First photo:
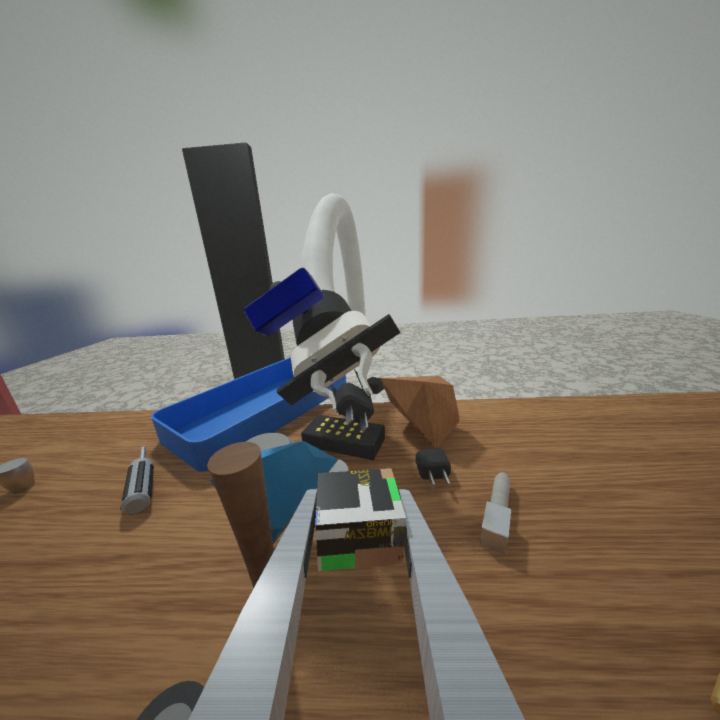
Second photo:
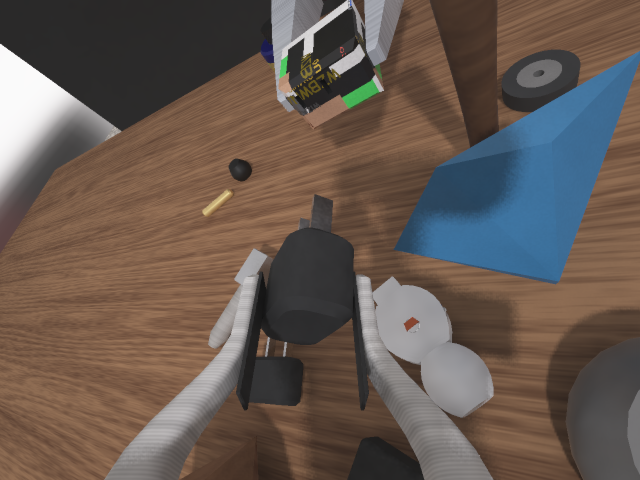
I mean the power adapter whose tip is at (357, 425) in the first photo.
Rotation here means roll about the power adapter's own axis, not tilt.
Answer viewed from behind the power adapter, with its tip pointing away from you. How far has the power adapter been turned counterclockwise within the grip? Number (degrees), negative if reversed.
-23
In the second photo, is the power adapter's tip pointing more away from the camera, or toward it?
Away
